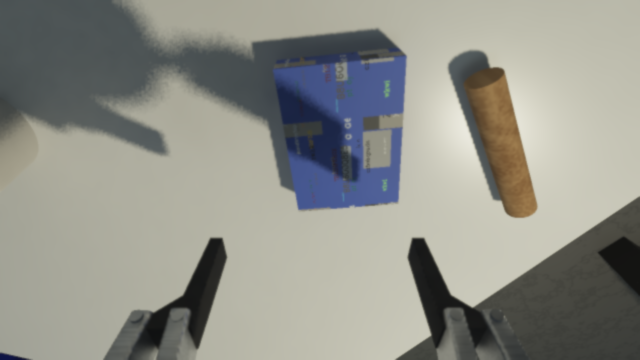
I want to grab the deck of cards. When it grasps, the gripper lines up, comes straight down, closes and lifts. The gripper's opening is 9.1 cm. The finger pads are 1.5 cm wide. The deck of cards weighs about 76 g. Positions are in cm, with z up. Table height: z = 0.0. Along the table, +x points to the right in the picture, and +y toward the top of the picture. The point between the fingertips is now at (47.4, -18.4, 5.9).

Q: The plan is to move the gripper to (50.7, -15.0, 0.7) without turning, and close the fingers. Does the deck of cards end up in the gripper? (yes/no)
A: no

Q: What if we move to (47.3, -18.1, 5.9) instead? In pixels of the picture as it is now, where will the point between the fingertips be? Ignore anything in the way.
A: (313, 242)
